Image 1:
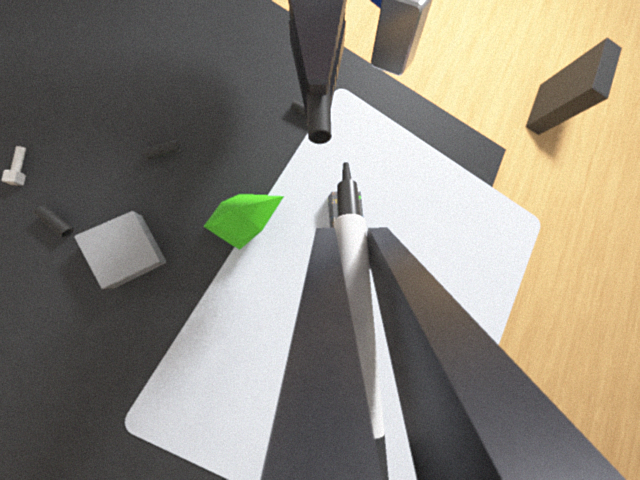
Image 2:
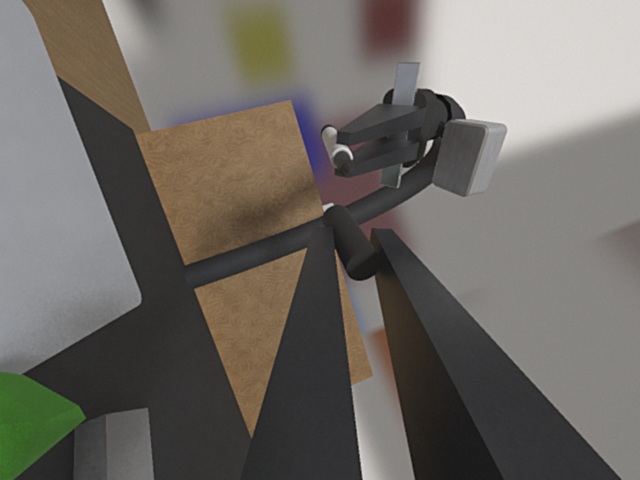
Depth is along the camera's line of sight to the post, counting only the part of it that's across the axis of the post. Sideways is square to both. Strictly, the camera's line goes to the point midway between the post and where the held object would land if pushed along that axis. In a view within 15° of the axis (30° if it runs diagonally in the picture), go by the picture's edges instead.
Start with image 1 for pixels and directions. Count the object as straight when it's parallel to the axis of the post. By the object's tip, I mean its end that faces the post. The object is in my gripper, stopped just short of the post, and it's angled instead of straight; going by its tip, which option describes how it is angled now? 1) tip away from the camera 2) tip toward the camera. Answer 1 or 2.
1

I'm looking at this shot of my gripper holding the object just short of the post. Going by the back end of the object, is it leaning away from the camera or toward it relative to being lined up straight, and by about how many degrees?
Toward the camera, 9°

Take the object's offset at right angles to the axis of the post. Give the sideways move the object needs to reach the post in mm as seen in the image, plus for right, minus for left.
+11.2 mm

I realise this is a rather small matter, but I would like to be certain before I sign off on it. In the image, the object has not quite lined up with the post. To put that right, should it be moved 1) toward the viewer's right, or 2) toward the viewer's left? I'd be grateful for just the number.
1

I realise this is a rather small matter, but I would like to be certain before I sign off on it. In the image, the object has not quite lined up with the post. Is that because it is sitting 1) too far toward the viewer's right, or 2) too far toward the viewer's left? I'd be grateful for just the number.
2

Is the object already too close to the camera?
No

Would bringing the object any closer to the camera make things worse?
No

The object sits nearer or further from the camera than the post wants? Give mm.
Further, 8.0 mm.
